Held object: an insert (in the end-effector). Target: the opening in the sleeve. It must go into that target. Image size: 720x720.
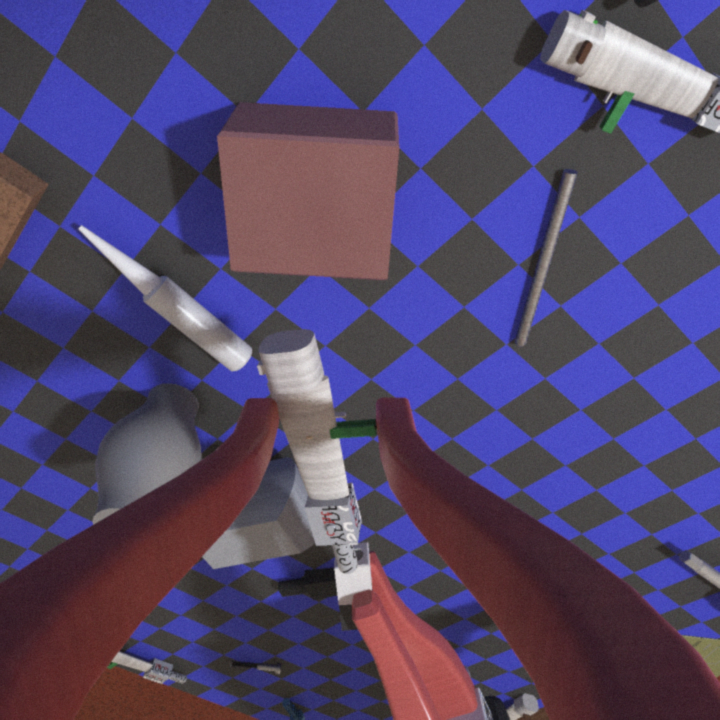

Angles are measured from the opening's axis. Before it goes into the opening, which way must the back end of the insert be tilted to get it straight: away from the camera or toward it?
The back end must be tilted 4.7° away from the camera.
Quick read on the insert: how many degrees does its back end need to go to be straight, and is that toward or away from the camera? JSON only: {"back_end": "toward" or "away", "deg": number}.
{"back_end": "away", "deg": 4.7}
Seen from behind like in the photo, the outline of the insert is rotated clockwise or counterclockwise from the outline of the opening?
clockwise
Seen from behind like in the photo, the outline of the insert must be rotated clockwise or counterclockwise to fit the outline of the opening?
counterclockwise
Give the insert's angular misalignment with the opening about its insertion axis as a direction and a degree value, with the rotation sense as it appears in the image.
clockwise 9.8 deg
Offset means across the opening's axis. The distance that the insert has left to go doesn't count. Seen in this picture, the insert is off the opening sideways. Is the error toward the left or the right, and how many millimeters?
Toward the left, 1 mm
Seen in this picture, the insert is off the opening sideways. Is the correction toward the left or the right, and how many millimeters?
Toward the right, 1 mm
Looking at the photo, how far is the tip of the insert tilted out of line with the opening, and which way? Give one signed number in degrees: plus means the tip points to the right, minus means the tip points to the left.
6.8°
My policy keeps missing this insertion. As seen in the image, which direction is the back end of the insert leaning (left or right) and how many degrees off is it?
Left, 6.8 degrees
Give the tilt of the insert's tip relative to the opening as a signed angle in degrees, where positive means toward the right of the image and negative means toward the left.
+6.8°
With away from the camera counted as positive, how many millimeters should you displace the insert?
5 mm
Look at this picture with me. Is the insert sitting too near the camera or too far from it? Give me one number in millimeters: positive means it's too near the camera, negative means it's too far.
+5 mm
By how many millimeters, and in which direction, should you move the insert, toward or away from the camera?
5 mm away from the camera
